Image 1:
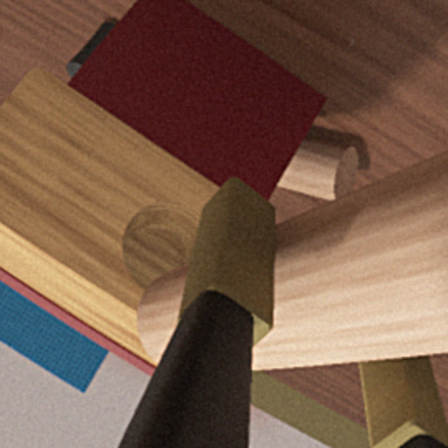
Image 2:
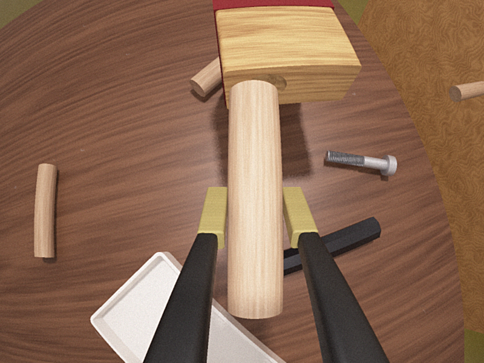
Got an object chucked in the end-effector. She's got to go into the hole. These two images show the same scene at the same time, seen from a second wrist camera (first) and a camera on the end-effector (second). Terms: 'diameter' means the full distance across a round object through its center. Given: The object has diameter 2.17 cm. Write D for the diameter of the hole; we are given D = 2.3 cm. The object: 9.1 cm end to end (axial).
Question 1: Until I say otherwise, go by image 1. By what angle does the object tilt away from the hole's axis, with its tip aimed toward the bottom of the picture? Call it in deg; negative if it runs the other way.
-1
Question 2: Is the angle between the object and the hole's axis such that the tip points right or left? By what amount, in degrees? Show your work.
Tip at [187, 321]
50 mm back along its center line: [325, 286]
If it were straight, that would be at [279, 275]
The difference has a component of 47.9 px right
At about 6.64 px/mm, that's 47.9 / 6.64 = 7.2 mm
Its rear end leans asin(7.2 / 50) = 8° that way, so its tip points left
Answer: Left, 8 degrees
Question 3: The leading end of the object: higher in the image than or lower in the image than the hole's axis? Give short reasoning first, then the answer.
Tip at [187, 321], hole at [171, 249]
Gap along the axis ≈ 13.8 mm
Pushed straight in, it lands at [171, 329]
Its miss has a component of 79.8 px toward the bottom of the picture
Scale that way ≈ 4.38 px/mm
Offset = 79.8 / 4.38 = 18.2 mm
Answer: Lower
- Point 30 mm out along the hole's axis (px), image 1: [208, 213]
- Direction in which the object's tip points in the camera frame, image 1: [-0.51, 0.21, 0.84]
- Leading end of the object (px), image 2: [253, 93]
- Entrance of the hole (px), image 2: [265, 87]
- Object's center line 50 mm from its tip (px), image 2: [255, 206]
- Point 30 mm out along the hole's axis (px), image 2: [276, 137]
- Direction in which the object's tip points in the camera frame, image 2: [0.00, -0.98, 0.19]
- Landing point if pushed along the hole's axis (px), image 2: [248, 70]
